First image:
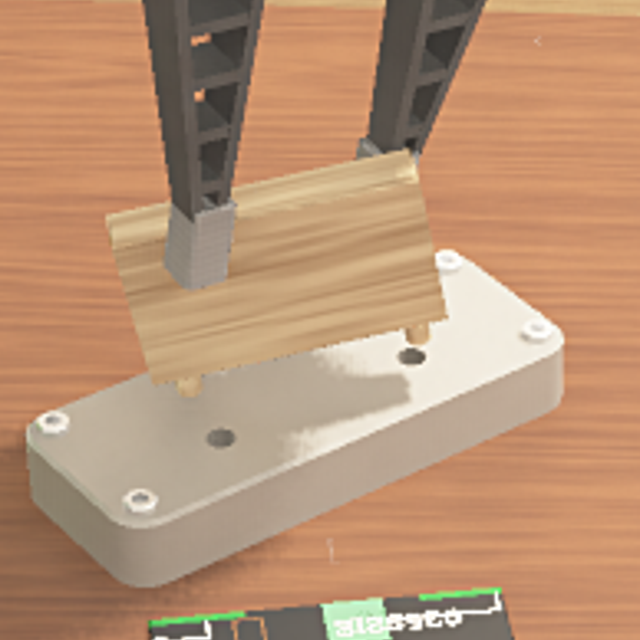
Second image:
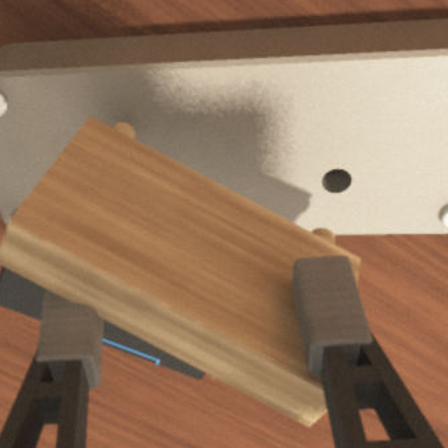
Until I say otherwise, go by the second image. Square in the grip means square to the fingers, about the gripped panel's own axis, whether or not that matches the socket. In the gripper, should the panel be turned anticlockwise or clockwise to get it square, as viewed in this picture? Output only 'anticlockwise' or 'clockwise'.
anticlockwise
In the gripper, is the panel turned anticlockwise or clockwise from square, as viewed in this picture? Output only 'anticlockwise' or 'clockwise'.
clockwise
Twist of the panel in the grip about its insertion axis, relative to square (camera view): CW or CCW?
CW
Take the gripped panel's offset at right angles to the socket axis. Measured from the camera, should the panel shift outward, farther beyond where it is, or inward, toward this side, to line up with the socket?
Outward
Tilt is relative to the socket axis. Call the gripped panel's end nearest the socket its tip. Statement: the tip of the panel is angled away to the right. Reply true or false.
true
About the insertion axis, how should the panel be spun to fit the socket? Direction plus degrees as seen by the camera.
CCW 28°
